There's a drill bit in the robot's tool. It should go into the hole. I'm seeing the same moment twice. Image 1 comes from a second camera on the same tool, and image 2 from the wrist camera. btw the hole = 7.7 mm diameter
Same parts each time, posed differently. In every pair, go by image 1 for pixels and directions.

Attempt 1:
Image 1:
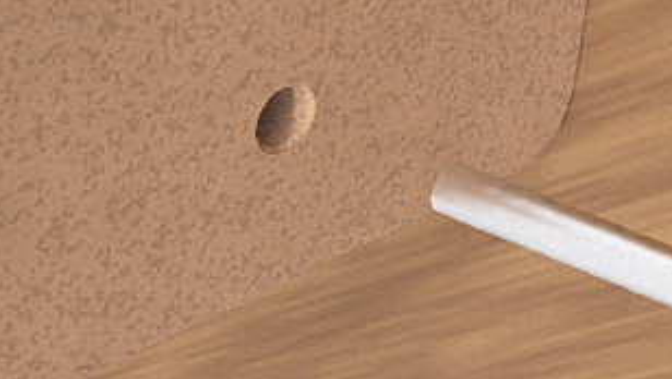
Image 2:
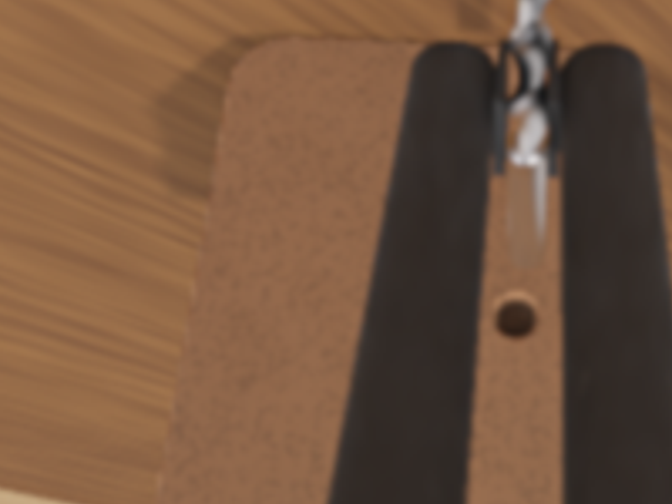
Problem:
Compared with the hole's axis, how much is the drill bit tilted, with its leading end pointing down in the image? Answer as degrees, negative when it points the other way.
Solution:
5

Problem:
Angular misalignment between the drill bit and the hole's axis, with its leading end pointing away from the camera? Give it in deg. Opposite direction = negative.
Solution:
-1

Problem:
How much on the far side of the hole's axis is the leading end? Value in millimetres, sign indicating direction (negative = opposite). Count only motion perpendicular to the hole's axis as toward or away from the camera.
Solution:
3.3

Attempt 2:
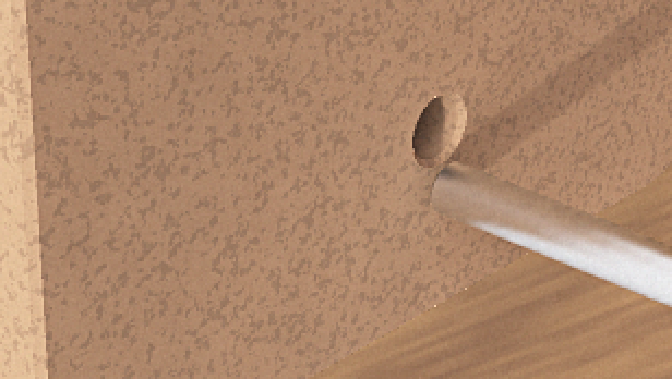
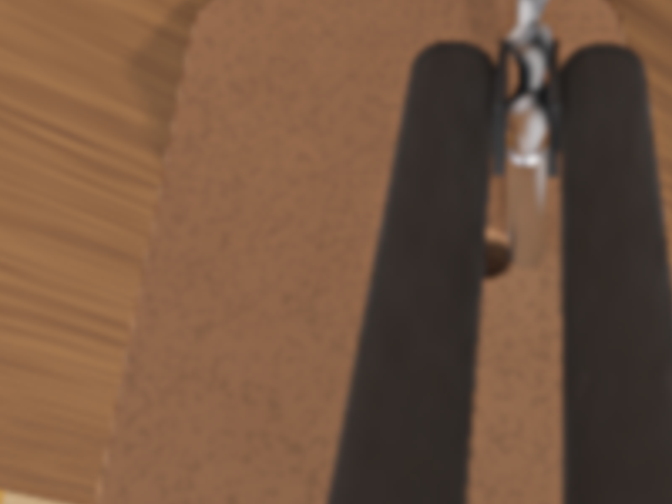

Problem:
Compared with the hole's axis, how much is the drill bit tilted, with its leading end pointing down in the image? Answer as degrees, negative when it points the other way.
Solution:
1

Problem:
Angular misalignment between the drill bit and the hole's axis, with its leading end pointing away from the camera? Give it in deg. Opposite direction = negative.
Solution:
-3

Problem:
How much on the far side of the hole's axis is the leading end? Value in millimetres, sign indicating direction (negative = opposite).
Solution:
3.5

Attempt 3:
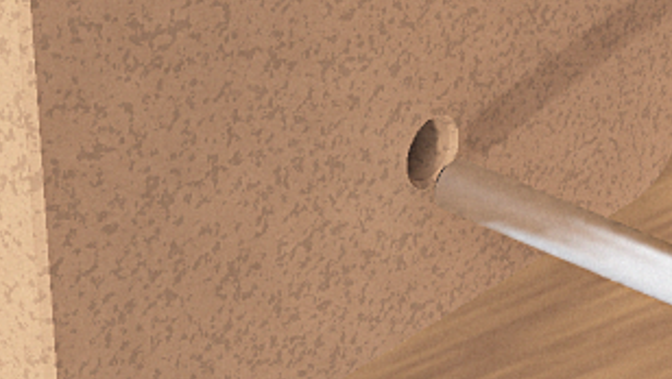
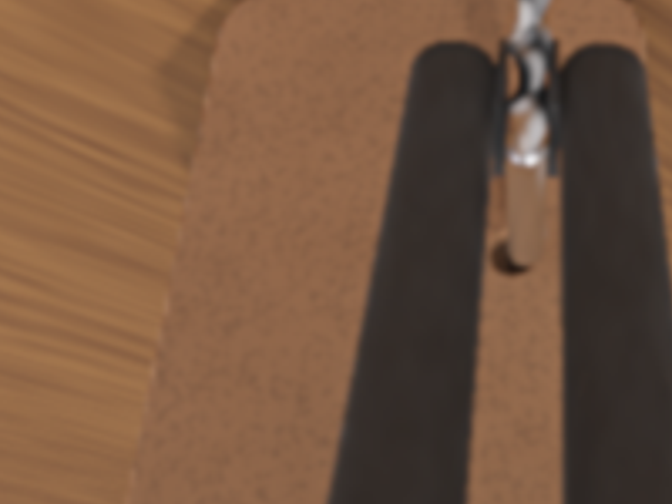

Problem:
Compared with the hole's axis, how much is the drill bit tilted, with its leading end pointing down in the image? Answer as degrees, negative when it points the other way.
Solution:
-1

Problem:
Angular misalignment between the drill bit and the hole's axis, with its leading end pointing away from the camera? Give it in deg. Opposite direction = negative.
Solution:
-2

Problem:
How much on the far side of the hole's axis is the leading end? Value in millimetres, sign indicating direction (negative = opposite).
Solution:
0.6

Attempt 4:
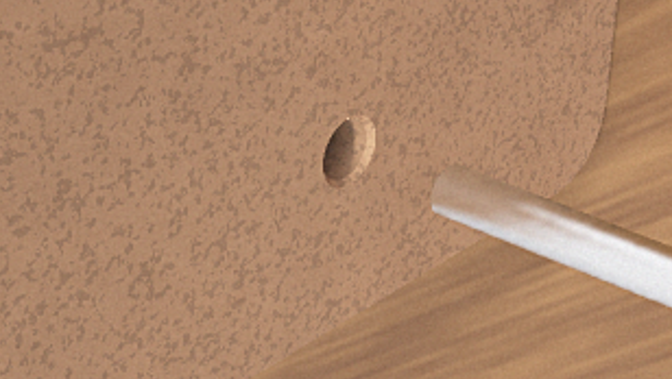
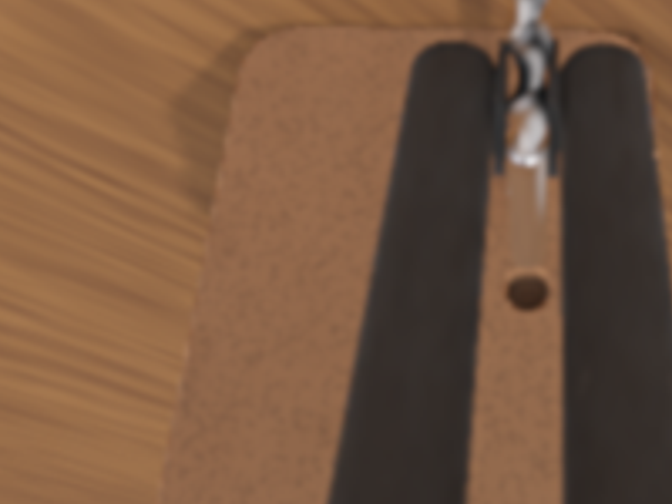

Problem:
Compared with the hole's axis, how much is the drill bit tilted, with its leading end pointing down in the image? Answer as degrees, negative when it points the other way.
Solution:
0

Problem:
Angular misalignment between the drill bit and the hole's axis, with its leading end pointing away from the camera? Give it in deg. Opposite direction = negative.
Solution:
0

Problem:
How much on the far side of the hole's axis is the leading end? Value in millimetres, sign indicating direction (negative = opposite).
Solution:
0.4

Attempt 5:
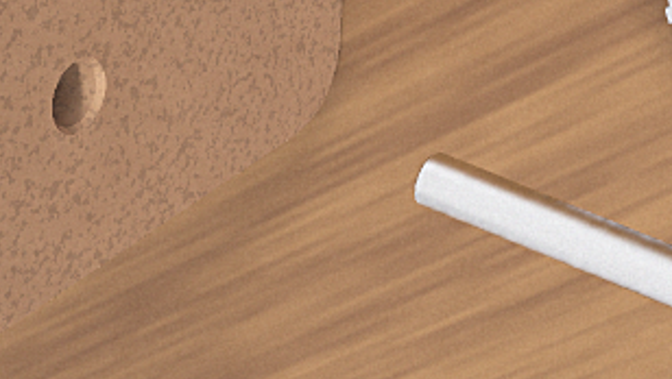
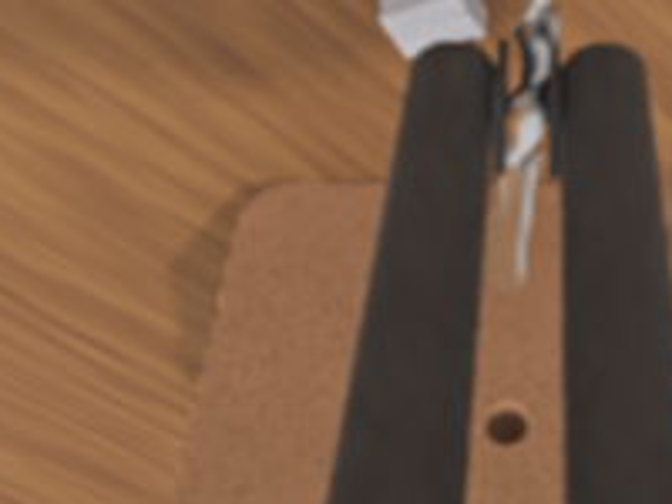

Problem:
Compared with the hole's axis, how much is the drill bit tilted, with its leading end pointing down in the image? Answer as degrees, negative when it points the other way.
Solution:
-6

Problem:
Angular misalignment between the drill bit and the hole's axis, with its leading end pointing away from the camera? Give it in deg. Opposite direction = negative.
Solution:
2

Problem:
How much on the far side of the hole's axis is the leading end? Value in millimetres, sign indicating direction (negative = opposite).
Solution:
3.4

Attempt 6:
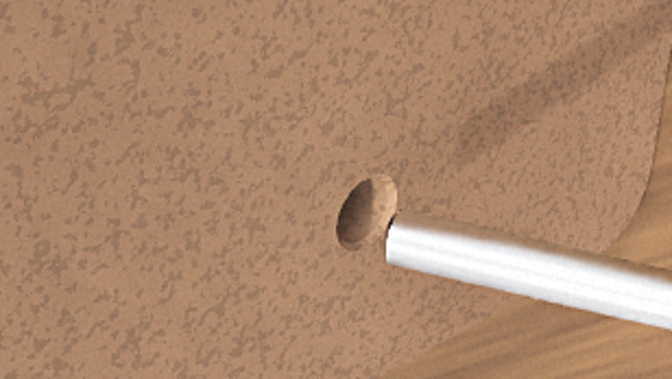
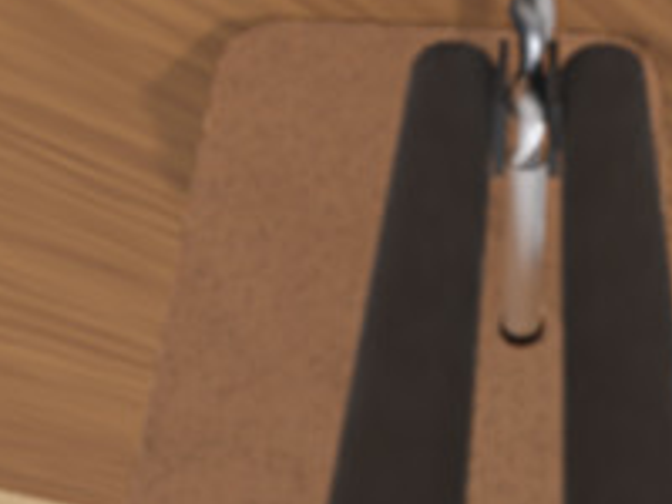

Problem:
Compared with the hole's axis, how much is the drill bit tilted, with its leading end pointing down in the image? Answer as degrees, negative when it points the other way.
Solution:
13

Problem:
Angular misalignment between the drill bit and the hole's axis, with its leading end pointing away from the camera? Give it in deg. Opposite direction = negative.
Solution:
-16

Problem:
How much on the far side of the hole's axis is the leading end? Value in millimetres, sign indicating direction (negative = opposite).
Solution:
-1.5
